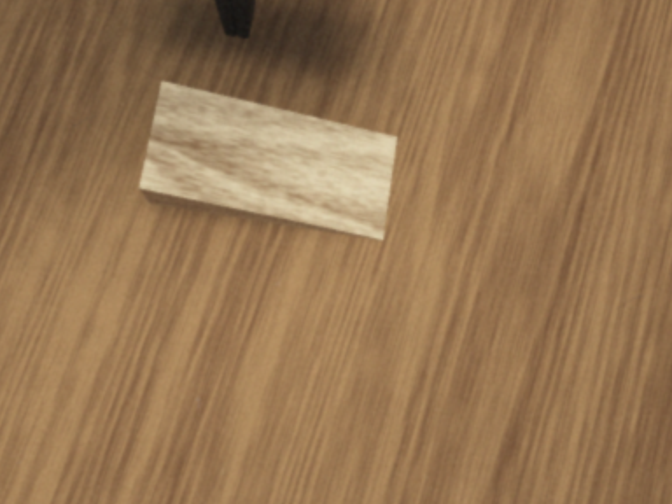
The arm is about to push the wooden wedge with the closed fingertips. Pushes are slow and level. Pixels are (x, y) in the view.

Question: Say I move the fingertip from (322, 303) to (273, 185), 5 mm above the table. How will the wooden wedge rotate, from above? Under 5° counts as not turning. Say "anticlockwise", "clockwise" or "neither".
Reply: anticlockwise
